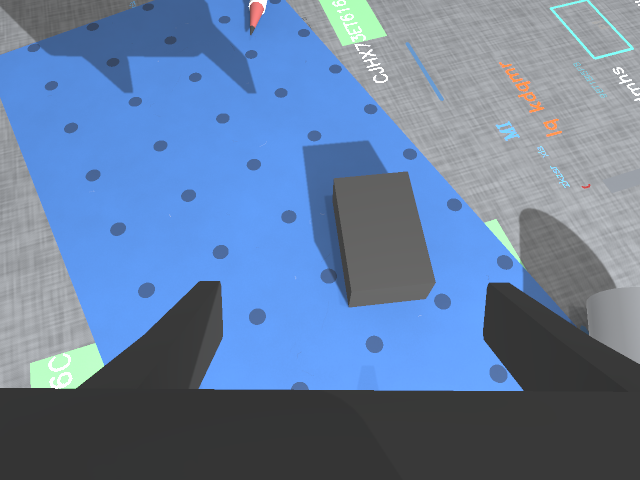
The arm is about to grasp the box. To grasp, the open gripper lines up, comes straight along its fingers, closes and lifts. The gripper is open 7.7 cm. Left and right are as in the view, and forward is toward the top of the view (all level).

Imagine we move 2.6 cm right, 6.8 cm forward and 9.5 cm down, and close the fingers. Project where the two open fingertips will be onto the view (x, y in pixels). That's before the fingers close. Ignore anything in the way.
(315, 246) and (456, 247)

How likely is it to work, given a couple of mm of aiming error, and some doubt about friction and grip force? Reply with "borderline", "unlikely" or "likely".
unlikely

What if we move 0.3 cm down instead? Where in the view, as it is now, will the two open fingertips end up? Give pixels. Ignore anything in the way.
(224, 311) and (481, 313)

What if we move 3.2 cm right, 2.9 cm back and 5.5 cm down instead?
(327, 432) and (534, 433)

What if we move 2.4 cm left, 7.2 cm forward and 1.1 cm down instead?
(183, 140) and (382, 142)

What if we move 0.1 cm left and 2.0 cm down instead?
(231, 328) and (463, 329)

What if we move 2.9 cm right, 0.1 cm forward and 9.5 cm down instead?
(319, 371) and (479, 372)

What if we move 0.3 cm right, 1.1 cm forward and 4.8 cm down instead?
(255, 322) and (449, 323)

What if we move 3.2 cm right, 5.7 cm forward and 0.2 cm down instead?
(329, 156) and (546, 158)

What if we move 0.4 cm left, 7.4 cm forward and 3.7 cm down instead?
(245, 175) and (420, 176)
